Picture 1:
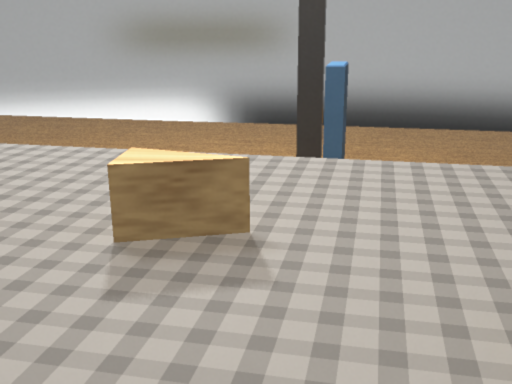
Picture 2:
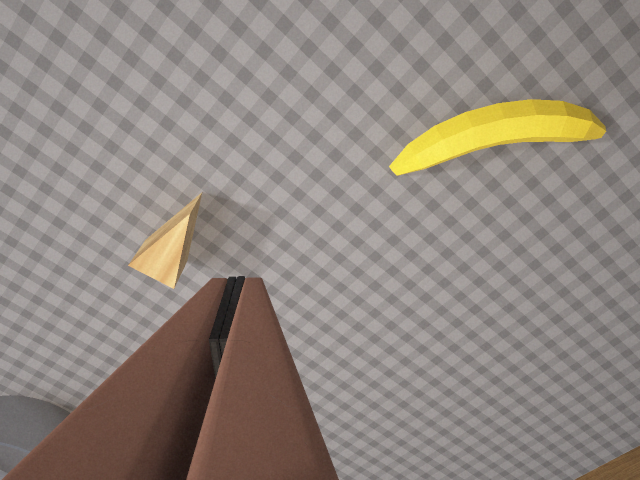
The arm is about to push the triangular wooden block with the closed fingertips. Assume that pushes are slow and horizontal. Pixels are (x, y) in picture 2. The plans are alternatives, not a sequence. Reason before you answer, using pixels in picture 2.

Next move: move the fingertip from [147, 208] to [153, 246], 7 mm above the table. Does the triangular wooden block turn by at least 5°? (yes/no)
Center of mass: [171, 244]
Looking along the push, its line passes 17 mm right of the center of mass.
Pushing on the right turns it counterclockwise.
Answer: yes

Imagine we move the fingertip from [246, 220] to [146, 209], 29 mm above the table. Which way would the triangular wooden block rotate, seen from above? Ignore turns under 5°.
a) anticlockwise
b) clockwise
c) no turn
Center of mass: [171, 244]
Looking along the push, its line passes 31 mm right of the center of mass.
Pushing on the right turns it counterclockwise.
Answer: a
